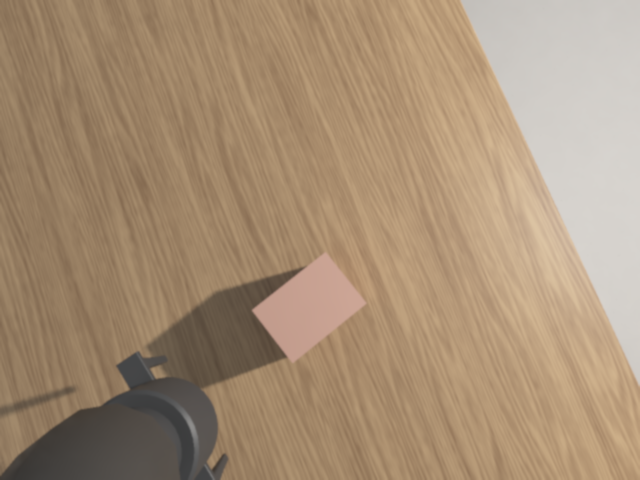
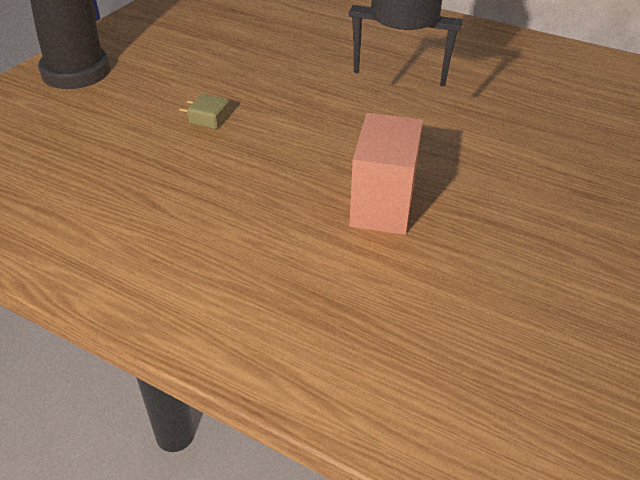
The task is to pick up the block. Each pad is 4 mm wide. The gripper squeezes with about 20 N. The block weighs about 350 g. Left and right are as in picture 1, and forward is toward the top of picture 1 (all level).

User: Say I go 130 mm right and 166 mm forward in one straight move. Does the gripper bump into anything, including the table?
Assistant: Yes.
